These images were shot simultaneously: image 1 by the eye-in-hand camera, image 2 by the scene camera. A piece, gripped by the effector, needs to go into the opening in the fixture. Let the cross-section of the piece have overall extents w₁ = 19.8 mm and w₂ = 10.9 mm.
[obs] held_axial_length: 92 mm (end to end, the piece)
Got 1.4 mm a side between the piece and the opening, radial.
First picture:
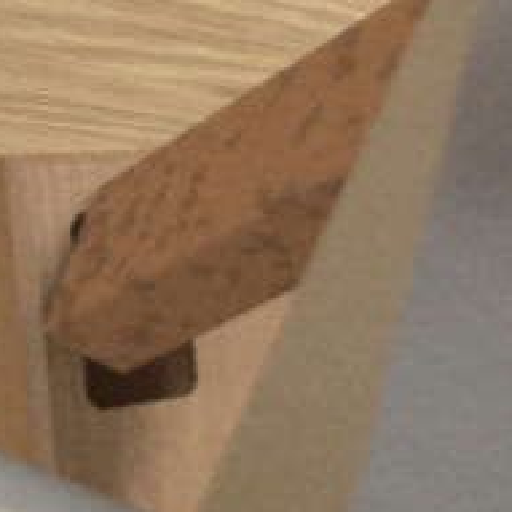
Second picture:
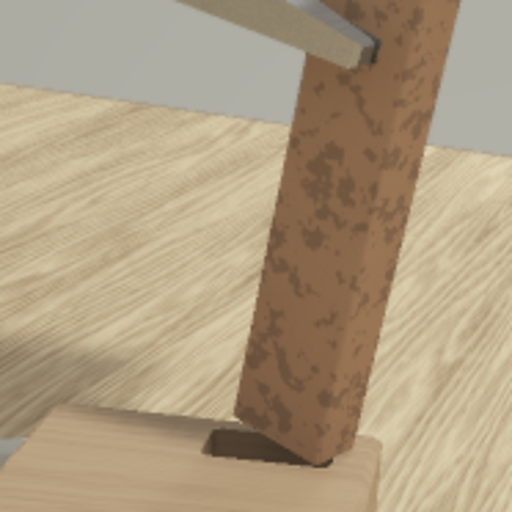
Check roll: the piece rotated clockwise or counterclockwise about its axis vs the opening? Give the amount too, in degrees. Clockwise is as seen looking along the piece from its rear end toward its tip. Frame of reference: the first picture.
31° clockwise
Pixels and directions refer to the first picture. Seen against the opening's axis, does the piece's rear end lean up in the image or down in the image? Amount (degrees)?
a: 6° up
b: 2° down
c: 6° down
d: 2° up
a
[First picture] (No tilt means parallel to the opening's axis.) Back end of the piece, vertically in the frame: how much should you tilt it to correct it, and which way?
6°, down
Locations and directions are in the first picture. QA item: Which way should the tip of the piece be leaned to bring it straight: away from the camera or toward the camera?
The tip should be leaned 10° away from the camera.
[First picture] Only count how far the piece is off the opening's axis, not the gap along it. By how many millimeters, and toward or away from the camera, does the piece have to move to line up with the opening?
2.6 mm away from the camera.
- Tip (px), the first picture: (113,276)
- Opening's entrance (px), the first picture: (135,304)
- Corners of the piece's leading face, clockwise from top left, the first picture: (99,182), (177,226), (127,375), (41,333)
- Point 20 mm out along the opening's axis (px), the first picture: (217,278)
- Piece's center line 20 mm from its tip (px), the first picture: (214,219)
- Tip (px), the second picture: (292,431)
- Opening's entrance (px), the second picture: (270,447)
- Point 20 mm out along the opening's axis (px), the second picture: (278,339)
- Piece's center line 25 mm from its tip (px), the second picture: (320,306)
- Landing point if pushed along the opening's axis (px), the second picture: (292,443)
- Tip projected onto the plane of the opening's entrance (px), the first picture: (104,279)
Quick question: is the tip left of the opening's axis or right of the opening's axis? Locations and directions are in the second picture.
Right
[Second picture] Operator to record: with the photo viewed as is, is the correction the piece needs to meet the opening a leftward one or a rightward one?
Leftward
